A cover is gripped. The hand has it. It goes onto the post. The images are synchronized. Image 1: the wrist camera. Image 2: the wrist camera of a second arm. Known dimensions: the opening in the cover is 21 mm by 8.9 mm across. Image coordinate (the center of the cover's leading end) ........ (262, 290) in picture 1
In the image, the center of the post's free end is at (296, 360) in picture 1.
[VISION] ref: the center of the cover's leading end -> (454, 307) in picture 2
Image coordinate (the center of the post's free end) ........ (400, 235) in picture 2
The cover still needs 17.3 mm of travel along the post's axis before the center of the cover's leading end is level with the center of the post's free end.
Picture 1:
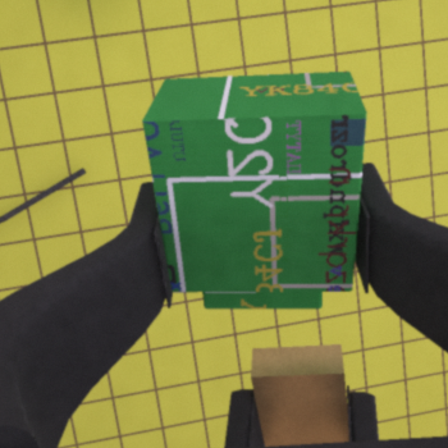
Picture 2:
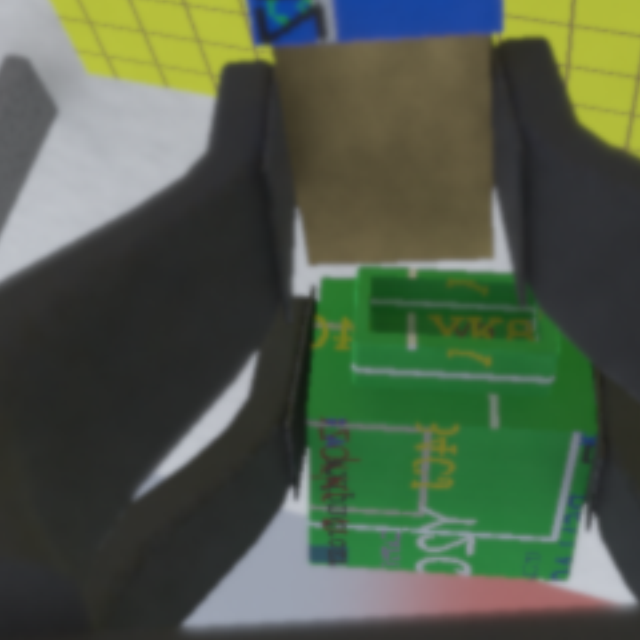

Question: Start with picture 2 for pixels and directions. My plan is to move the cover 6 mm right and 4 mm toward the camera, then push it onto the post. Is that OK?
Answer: Not yet. That move goes the wrong way. Swing the cover's back end 5° right and 3° toward the camera, pivoting on its leading end. Shift the cover 6 mm left and 4 mm toward the camera. Then push it straight on.
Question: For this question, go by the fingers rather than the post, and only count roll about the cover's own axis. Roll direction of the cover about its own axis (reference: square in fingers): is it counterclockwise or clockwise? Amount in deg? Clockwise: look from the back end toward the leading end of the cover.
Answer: clockwise, 4°
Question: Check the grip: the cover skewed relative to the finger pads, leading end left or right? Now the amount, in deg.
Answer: right, 2°
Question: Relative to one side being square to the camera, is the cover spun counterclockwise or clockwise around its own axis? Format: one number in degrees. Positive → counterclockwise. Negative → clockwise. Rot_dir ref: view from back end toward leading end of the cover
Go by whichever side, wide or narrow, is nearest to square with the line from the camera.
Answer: -5
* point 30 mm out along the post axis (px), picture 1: (281, 254)
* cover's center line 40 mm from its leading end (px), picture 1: (255, 119)
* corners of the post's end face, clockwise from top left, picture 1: (252, 348), (341, 344), (344, 373), (250, 377)
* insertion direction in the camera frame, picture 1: [0.17, 0.86, 0.49]
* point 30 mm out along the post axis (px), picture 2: (416, 400)
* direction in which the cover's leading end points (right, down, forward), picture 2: [-0.03, -0.76, -0.65]
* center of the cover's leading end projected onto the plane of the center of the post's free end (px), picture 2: (448, 207)
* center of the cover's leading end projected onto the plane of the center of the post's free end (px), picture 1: (272, 347)
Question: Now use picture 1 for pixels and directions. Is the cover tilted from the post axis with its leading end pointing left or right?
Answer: left
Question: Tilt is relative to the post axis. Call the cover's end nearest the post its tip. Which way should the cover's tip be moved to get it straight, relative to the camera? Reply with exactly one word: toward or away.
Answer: away
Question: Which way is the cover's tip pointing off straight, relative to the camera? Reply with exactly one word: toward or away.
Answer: toward
